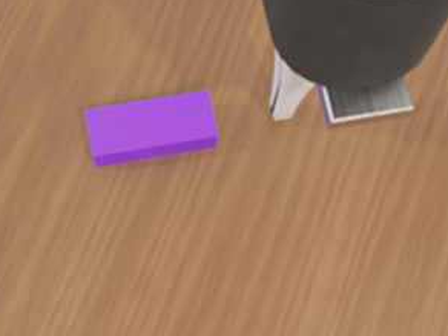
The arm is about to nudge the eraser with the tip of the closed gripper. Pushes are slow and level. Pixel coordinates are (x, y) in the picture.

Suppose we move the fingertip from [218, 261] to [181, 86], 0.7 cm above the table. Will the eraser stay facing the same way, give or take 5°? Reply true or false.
false
